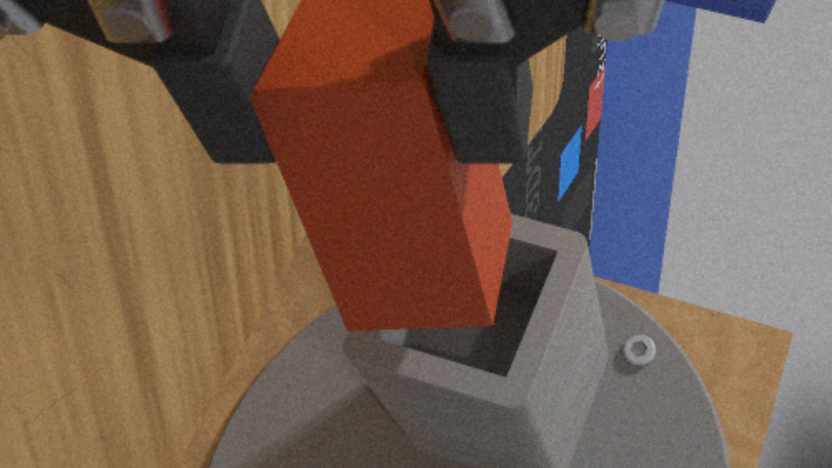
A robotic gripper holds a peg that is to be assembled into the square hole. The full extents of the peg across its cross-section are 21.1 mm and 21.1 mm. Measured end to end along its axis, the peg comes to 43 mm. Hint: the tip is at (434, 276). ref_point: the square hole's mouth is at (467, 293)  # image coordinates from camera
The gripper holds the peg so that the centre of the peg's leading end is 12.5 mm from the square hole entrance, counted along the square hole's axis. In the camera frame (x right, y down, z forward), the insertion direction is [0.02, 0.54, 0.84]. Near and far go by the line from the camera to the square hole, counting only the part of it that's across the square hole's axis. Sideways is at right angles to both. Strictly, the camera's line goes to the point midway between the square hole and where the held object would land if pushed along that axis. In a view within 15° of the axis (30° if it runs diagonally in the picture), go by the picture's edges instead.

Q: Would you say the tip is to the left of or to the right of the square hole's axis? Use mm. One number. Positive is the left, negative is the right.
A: 3.5

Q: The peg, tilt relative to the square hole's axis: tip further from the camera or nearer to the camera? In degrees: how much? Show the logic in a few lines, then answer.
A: Tip at (434, 276)
30 mm back along its center line: (384, 120)
If it were straight, that would be at (384, 175)
The difference has a component of 56.6 px further from the camera
At about 6.34 px/mm, that's 56.6 / 6.34 = 8.9 mm
Its tail end leans asin(8.9 / 30) = 17° that way, so its tip points nearer to the camera
Answer: Nearer, 17°

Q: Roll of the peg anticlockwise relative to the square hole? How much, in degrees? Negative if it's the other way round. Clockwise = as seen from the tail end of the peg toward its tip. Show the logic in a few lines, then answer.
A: Across its tip, its midline runs from (369, 279) to (499, 273)
Matched to the square hole, that would run from (376, 264) to (494, 288)
So it's rolled about 17° anticlockwise
Answer: 17

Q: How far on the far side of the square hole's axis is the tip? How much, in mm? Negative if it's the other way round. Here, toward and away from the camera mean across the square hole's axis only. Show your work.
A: Tip at (434, 276), square hole at (467, 293)
Gap along the axis ≈ 12.5 mm
Pushed straight in, it lands at (450, 309)
Its miss has a component of 7.6 px nearer to the camera
Scale that way ≈ 5.57 px/mm
Offset = 7.6 / 5.57 = 1.4 mm
Answer: -1.4

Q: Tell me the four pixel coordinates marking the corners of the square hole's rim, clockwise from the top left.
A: (432, 216), (558, 251), (506, 377), (373, 337)

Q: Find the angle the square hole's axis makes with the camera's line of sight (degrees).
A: 27°

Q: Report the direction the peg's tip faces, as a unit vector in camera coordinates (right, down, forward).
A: [0.07, 0.77, 0.64]

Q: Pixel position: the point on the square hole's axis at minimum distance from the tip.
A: (452, 259)
